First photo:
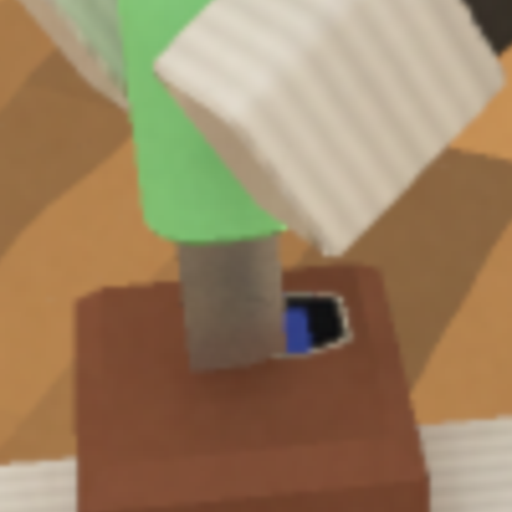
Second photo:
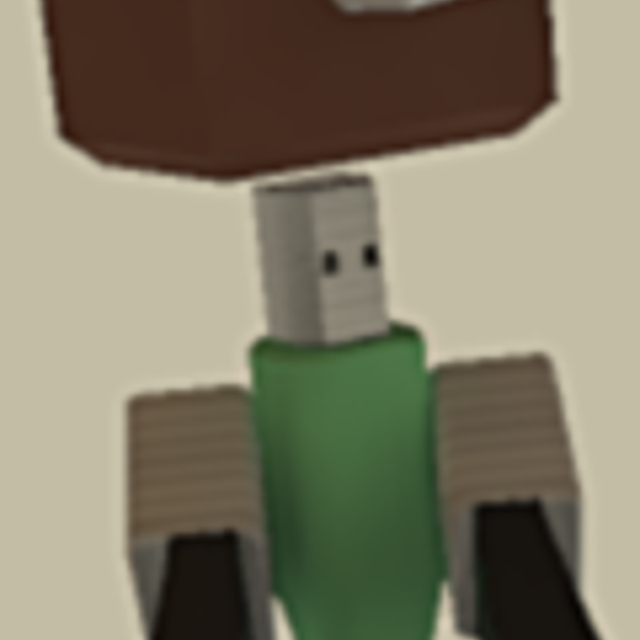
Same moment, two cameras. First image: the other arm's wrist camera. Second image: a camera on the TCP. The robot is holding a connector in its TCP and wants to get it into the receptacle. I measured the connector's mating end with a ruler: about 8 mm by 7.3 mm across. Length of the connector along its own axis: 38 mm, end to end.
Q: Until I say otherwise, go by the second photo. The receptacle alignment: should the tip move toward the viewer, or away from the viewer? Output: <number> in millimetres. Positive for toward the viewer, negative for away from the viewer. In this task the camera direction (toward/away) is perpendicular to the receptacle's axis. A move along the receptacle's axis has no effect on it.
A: 6.5

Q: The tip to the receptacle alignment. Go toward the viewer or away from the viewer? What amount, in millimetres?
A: toward, 6.5 mm
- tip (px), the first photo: (235, 339)
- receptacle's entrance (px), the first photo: (293, 323)
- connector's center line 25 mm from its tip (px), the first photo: (207, 30)
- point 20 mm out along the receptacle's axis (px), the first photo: (277, 90)
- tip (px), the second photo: (319, 180)
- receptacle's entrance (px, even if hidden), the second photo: (290, 162)
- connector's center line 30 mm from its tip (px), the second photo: (357, 556)
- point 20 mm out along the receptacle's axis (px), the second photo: (318, 429)
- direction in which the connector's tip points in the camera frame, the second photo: [-0.09, -0.95, -0.29]
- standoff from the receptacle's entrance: 2.3 mm
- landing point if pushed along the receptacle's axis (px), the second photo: (316, 149)
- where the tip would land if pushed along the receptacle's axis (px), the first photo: (237, 364)
